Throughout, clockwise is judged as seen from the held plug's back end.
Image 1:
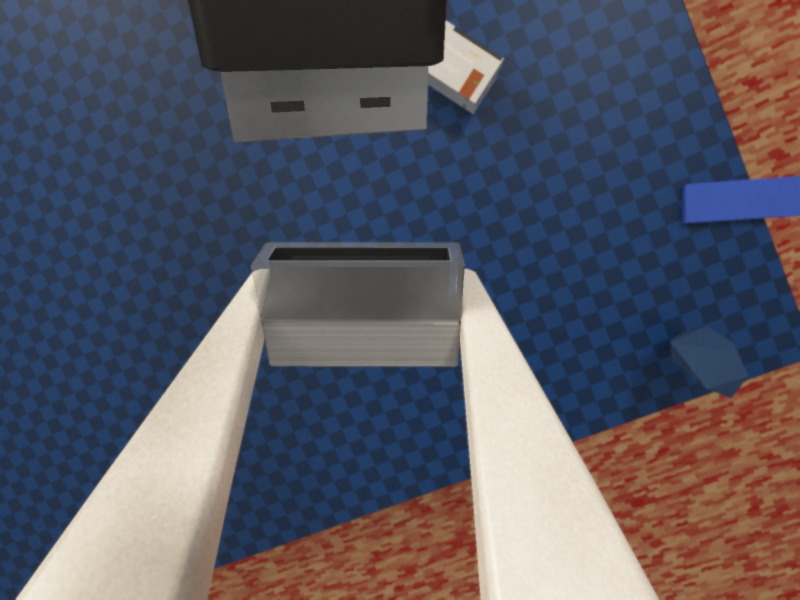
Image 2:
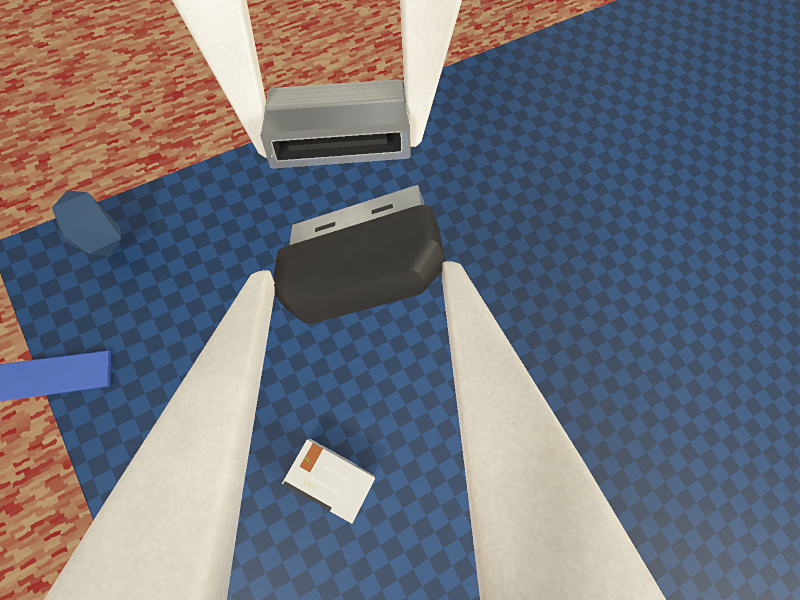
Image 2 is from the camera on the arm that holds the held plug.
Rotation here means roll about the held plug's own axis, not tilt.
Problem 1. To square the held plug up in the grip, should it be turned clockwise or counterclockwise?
Clockwise

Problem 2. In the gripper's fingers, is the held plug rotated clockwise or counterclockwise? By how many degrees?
17° counterclockwise
